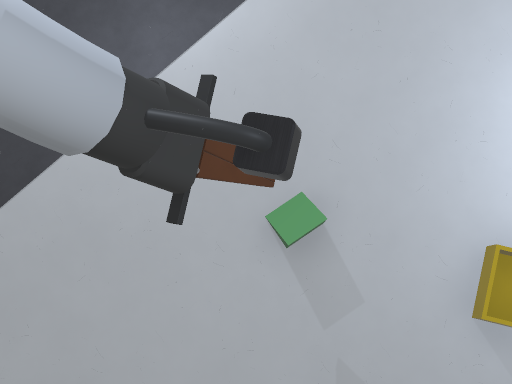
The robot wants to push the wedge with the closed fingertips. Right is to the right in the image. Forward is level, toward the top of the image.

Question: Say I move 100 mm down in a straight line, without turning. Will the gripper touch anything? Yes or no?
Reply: Yes
